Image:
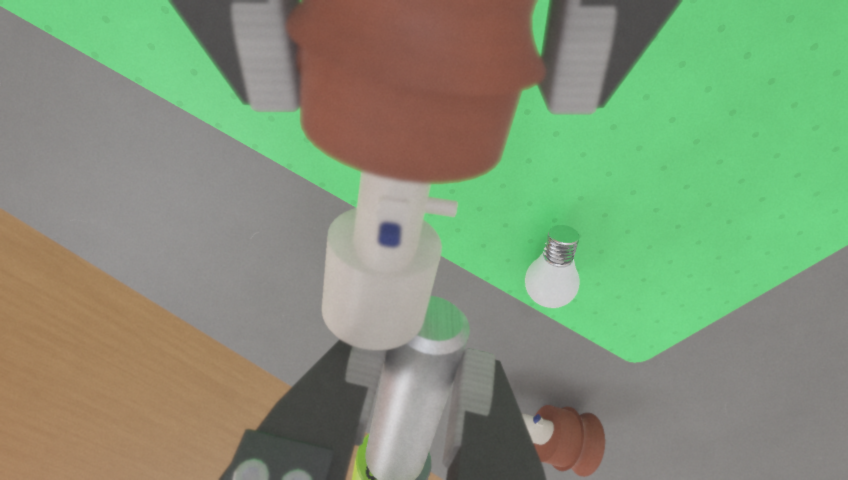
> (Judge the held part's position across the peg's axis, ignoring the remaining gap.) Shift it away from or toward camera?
Away
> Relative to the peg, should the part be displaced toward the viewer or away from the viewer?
Away from the viewer
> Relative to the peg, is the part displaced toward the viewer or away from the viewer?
Toward the viewer
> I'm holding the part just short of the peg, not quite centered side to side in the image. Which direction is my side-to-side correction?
Rightward.
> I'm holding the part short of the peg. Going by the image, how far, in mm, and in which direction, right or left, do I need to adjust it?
14 mm, right
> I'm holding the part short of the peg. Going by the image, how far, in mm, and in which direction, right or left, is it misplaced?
14 mm, left
